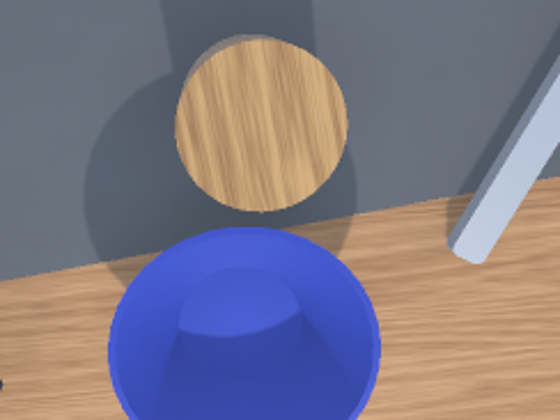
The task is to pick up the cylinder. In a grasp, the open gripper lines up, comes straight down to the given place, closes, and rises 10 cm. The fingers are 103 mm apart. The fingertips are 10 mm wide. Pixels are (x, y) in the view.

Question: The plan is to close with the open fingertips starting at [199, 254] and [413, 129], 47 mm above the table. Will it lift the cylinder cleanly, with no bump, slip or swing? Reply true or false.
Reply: false
